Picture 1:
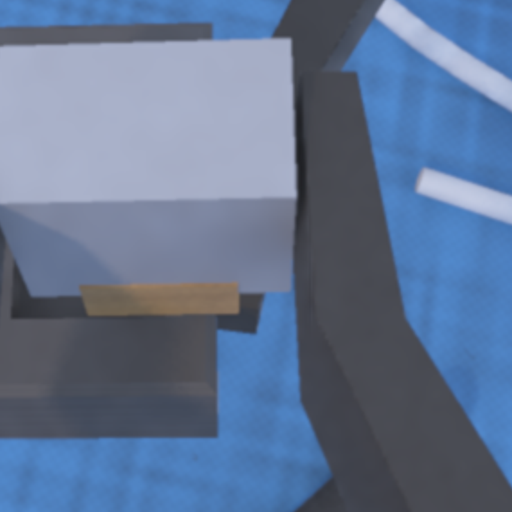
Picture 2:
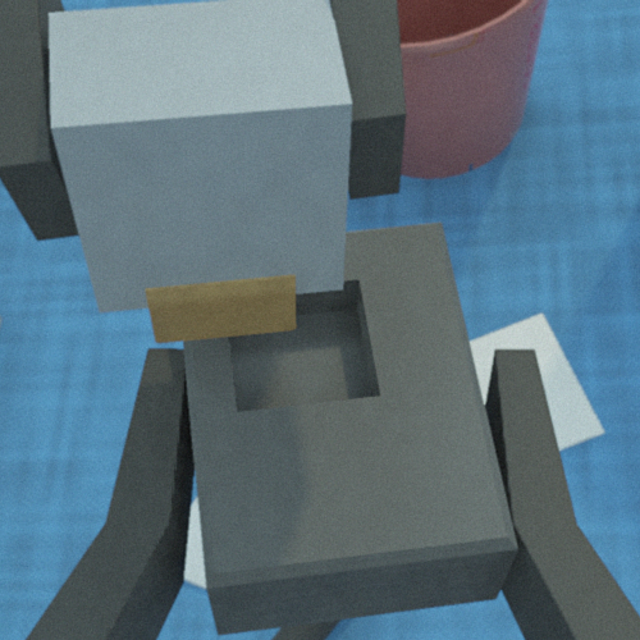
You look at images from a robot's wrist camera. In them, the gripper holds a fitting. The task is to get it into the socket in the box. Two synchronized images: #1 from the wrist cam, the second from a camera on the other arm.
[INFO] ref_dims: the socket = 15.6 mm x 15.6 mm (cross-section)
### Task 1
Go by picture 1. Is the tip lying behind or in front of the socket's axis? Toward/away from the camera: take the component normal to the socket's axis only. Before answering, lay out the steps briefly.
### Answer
Picture 1: tip at (163, 245), socket at (89, 246)
Picture 2: tip at (220, 285), socket at (300, 343)
Let g be the gap along the axis, d the offset away from picture 1's camera, and s the offset to the right in picture 1
s ≈ 7.3 mm
In picture 1 it looks -1.5 mm out along the axis: 0.4 g + 0.92 d - 0.05 s = -1.5
In picture 2 it looks 6.2 mm out along the axis: 0.55 g - 0.81 d - 0.22 s = 6.2
Solving: g = 7.5 mm, d = -4.5 mm
=> In front

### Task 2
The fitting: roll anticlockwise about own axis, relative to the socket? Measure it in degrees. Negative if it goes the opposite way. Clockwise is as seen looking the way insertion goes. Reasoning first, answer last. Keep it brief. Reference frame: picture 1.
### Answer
Across its tip, its midline runs from (94, 247) to (234, 244)
Matched to the socket, that would run from (94, 247) to (234, 244)
So it's rolled about 0°
=> 0

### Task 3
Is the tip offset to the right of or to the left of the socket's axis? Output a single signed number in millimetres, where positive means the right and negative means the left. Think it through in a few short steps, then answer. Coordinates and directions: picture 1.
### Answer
Tip at (163, 245), socket at (89, 246)
Gap along the axis ≈ 7.7 mm
Pushed straight in, it lands at (167, 275)
Its miss has a component of 71.8 px to the right
Scale that way ≈ 9.81 px/mm
Offset = 71.8 / 9.81 = 7.3 mm
=> +7.3

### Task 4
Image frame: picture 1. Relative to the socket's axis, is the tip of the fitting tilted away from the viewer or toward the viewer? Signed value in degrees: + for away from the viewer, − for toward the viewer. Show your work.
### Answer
If it were straight, the fitting would be seen about 23° from end-on
It's seen about 20° from end-on
Its rear end leans 23 - 20 = 3° toward the viewer, so its tip points away from the viewer
=> +3

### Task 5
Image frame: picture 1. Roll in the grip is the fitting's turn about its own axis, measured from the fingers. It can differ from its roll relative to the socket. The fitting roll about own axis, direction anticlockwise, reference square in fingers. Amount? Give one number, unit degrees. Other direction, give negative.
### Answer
+1

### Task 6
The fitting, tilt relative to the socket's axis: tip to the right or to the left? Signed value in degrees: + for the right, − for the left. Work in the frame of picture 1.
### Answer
+1

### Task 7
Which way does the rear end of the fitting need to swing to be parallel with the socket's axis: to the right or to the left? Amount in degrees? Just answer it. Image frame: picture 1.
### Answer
1° right
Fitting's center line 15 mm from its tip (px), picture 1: (154, 187)
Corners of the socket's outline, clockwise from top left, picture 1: (17, 178), (165, 176), (165, 317), (10, 319)
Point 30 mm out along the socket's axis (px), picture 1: (59, 108)
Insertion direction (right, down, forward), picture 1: [0.05, 0.41, 0.91]
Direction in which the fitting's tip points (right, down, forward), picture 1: [0.07, 0.36, 0.93]
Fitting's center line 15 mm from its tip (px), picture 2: (209, 182)
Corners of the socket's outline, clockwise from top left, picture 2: (223, 293), (359, 279), (380, 395), (237, 412)
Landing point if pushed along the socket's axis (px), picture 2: (225, 326)

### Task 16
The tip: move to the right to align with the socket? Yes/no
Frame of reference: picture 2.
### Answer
Yes

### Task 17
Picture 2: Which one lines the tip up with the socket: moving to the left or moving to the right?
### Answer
Right
